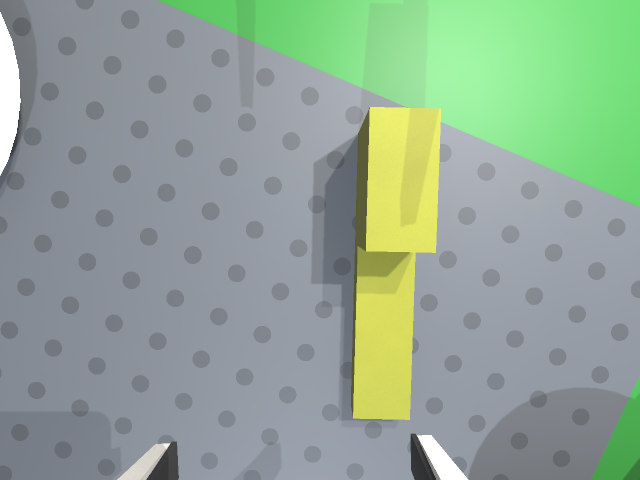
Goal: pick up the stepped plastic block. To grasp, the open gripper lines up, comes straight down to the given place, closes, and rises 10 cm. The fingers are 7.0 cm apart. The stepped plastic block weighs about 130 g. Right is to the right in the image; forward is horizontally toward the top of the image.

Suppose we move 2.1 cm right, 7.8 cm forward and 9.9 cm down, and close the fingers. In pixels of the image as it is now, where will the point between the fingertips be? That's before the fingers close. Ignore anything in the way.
(344, 206)

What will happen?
A finger hits the stepped plastic block on the way in.
